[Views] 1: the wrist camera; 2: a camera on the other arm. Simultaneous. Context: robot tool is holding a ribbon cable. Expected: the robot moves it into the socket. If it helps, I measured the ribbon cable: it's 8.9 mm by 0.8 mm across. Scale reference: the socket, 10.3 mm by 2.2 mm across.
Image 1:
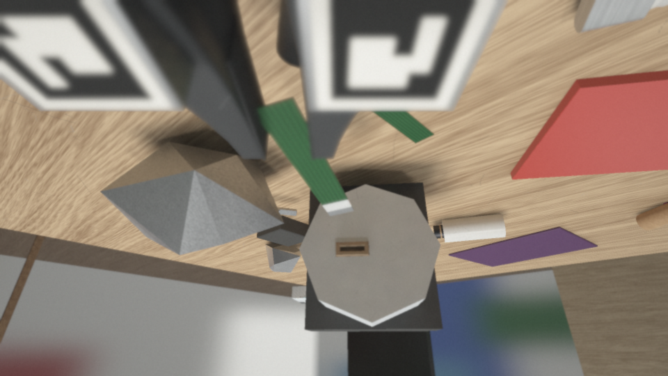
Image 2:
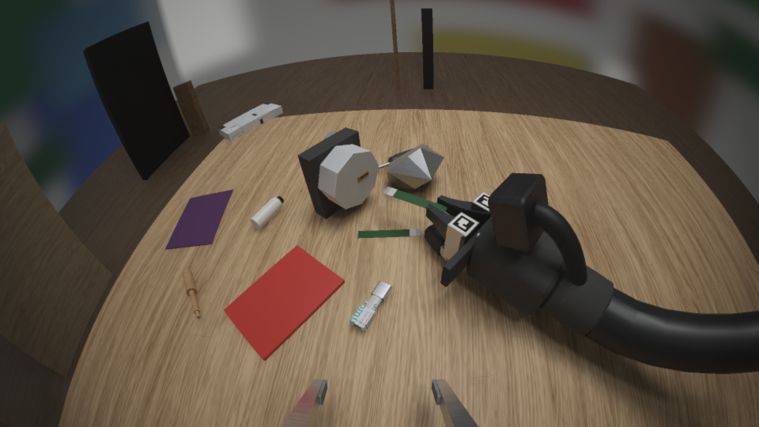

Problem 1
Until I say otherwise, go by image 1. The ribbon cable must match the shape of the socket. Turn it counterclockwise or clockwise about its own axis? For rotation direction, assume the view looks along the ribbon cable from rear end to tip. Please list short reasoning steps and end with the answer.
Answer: Across its tip, its midline runs from (330, 215) to (353, 209)
Matched to the socket, that would run from (330, 213) to (353, 211)
So it's rolled about 7° counterclockwise
Answer: clockwise
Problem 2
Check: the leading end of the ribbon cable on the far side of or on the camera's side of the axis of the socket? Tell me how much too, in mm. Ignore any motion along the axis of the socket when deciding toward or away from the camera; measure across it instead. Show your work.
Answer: Image 1: tip at (341, 212), socket at (352, 248)
Image 2: tip at (385, 189), socket at (364, 176)
Let g be the gap along the axis, d the offset away from image 1's camera, and s the offset to the right in image 1
s ≈ -0.9 mm
In image 1 it looks 13.2 mm out along the axis: 0.28 g + 0.96 d + 0.01 s = 13.2
In image 2 it looks 23.0 mm out along the axis: 0.8 g + 0.52 d - 0.31 s = 23.0
Solving: g = 24.0 mm, d = 6.8 mm
Answer: far side, 6.8 mm
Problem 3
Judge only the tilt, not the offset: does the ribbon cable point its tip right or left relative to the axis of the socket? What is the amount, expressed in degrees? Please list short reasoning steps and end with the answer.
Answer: Tip at (341, 212)
50 mm back along its center line: (289, 131)
If it were straight, that would be at (322, 127)
The difference has a component of 32.8 px left
At about 4.47 px/mm, that's 32.8 / 4.47 = 7.3 mm
Its rear end leans asin(7.3 / 50) = 8° that way, so its tip points right
Answer: right, 8°
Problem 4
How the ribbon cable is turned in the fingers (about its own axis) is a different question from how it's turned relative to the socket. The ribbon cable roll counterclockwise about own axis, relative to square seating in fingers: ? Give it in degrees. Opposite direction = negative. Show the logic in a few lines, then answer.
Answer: Across its tip, its midline runs from (330, 215) to (353, 209)
Square in the fingers, that would run from (330, 213) to (353, 211)
So it's rolled about 7° counterclockwise
Answer: 7
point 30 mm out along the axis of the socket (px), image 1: (347, 223)
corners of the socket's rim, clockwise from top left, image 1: (339, 246), (364, 245), (364, 250), (340, 251)
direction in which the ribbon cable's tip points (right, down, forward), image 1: [0.25, 0.42, 0.87]
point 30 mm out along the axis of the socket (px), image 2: (388, 188)
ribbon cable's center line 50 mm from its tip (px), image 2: (435, 207)
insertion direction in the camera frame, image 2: [-0.75, -0.42, 0.51]
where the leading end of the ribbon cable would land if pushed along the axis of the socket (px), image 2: (366, 180)
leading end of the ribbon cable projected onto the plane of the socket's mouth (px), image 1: (346, 233)
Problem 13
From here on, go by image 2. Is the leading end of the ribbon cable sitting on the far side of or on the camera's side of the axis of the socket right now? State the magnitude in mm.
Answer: far side, 6.3 mm
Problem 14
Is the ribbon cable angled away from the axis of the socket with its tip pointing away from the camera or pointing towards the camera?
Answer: towards
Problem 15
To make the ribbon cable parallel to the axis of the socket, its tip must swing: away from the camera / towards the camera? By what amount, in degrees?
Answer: away, 6°
